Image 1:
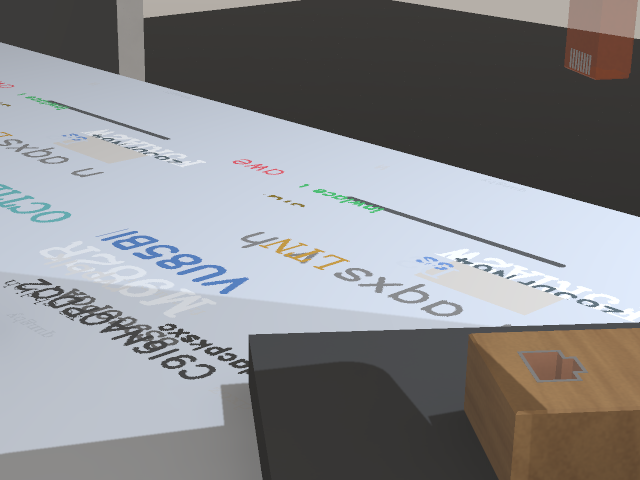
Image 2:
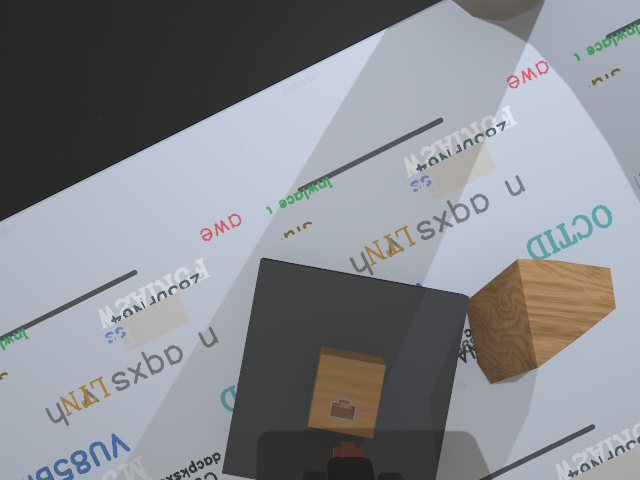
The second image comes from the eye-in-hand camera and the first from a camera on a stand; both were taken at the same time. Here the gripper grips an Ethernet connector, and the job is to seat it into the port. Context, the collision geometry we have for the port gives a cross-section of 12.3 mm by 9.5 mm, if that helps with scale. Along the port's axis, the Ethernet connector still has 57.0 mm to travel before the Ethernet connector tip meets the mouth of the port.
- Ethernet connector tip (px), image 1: [595, 73]
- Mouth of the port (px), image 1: [548, 365]
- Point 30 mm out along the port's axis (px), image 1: [562, 218]
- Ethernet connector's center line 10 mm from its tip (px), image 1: [601, 17]
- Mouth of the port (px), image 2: [342, 411]
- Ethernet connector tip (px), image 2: [347, 455]
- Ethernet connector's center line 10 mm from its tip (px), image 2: [348, 467]
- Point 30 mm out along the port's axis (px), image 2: [345, 436]
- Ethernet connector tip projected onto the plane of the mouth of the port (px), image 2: [341, 402]
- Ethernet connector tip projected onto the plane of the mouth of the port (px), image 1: [567, 361]
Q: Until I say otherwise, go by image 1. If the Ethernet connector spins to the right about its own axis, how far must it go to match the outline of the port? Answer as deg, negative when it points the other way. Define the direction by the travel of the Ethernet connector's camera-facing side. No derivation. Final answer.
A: -10
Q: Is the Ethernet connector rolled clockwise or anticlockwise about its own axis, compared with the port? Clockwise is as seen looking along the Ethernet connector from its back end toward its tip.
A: Anticlockwise
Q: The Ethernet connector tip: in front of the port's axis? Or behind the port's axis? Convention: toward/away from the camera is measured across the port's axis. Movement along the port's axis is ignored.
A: Behind
